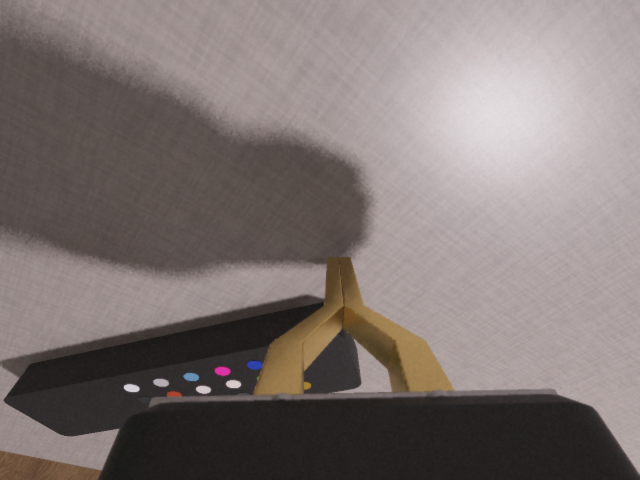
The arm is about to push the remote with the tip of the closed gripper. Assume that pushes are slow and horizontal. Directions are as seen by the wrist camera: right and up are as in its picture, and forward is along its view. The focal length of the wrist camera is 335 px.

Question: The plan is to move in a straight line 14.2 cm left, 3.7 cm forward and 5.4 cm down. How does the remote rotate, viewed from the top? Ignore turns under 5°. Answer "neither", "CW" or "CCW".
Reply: neither

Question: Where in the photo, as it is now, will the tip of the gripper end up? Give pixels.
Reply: [53, 369]
